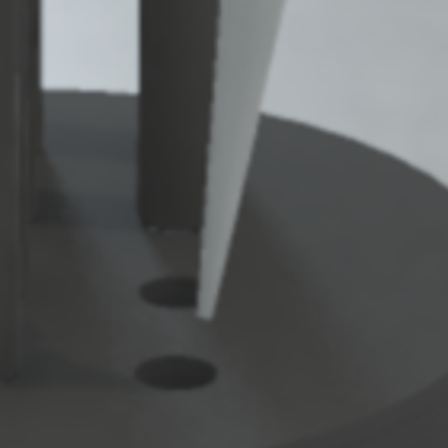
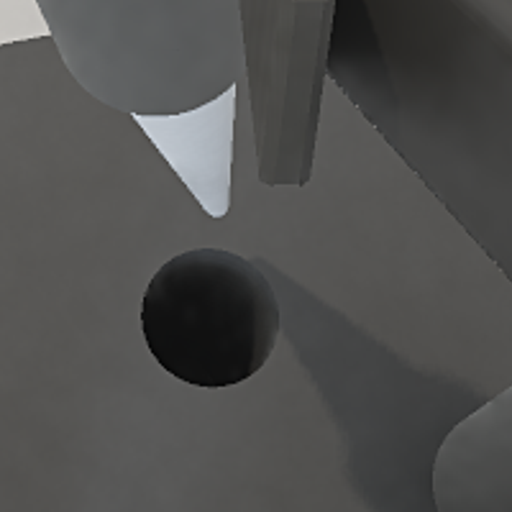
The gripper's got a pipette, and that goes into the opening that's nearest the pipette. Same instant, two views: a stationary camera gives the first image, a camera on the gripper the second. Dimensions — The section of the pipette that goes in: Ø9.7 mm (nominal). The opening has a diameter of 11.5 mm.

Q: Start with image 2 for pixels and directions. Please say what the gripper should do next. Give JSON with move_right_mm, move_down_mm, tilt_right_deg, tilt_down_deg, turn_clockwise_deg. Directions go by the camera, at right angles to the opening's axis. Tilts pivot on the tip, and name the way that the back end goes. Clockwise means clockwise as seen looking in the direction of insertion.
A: {"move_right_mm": 0.3, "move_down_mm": 7.0, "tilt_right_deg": 9, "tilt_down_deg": 0, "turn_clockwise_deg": 0}
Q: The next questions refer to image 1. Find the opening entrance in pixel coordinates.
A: [176, 373]
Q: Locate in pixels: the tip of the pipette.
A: [204, 315]
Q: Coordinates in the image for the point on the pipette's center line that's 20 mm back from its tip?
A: [226, 174]
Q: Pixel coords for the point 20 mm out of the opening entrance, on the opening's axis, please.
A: [177, 237]
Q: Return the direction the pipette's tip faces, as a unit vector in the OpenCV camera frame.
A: [-0.13, 0.94, 0.31]
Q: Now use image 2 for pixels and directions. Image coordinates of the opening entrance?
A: [210, 317]
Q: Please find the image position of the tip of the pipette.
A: [216, 204]
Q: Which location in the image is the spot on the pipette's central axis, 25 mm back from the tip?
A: [193, 130]
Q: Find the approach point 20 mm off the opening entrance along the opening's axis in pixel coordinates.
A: [234, 271]
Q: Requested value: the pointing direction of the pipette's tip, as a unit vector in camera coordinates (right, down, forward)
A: [0.16, 0.37, 0.92]
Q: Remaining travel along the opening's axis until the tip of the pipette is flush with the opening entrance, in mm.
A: 11.2 mm
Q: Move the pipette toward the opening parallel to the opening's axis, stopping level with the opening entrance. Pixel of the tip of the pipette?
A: [204, 233]
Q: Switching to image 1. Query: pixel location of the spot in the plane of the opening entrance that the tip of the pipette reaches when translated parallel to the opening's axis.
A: [203, 391]
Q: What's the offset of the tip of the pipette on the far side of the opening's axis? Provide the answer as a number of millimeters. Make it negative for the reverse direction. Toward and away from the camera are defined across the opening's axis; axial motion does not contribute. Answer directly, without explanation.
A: -6.0
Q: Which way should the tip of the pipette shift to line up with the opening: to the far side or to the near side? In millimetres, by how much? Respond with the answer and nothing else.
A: 6.0 mm to the far side
